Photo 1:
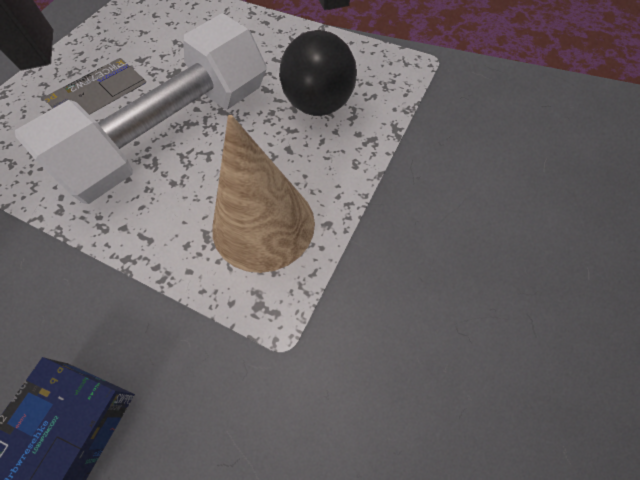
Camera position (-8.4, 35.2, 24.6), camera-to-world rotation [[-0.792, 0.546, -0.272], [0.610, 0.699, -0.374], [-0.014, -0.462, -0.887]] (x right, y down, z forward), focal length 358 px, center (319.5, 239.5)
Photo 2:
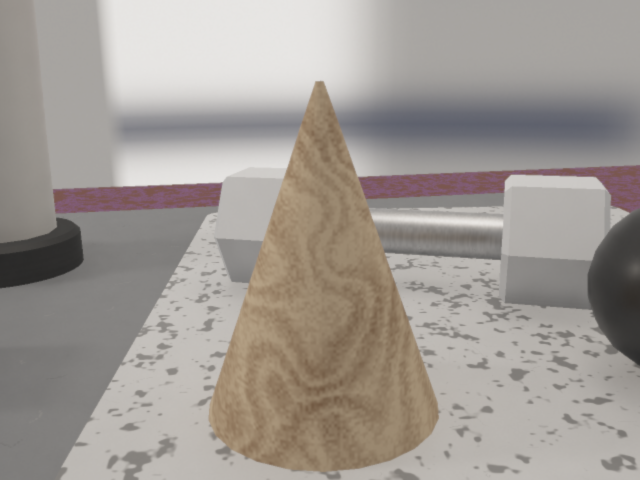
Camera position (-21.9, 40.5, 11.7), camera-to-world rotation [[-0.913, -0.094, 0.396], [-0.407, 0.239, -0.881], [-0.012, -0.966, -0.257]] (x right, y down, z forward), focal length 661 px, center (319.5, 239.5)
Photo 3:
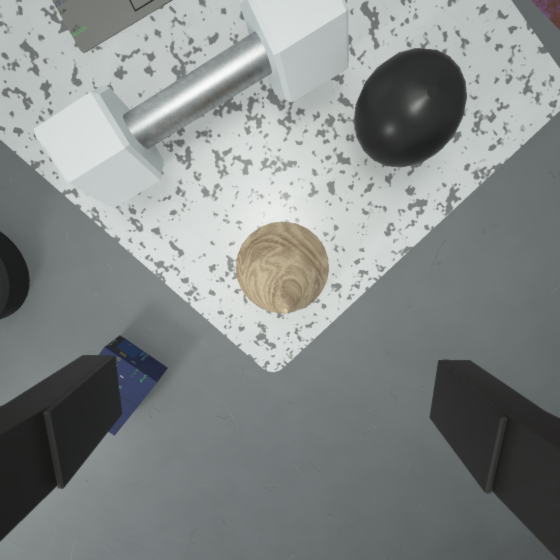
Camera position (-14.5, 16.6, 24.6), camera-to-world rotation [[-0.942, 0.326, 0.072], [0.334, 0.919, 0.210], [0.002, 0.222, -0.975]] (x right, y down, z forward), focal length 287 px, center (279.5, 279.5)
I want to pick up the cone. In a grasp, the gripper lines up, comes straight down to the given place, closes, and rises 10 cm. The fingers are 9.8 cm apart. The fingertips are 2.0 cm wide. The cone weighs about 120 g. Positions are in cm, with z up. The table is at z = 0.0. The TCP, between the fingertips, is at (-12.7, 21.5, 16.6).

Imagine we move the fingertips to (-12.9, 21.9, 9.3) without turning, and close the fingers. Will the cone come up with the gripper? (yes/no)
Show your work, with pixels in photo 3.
Open fingertips: (196, 314) and (370, 317)
Their height above the table: 9.3 cm
Way in: clear.
The fingers overlap it by 1.9 cm from their tips.
Width at the pads: 1.5 cm
Once gripped, the pads press on it about 20° from head-on.
Weight: about 120 g
Center of mass: (282, 275), 0.3 cm horizontally from the middle of where it's gripped
The pads can hold that.
Answer: yes

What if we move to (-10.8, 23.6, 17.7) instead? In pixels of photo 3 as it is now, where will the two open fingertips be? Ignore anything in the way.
(73, 485) and (404, 488)

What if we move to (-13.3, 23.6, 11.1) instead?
(206, 353) and (397, 356)
